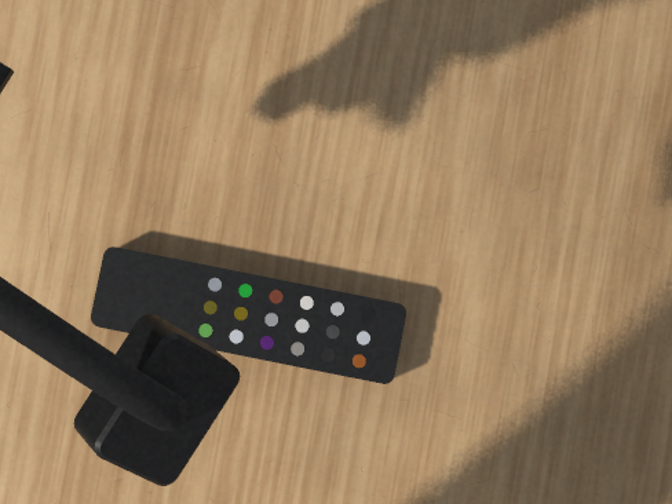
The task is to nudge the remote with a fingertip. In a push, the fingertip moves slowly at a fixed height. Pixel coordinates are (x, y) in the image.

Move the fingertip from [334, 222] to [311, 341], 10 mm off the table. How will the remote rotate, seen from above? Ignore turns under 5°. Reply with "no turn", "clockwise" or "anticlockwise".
clockwise
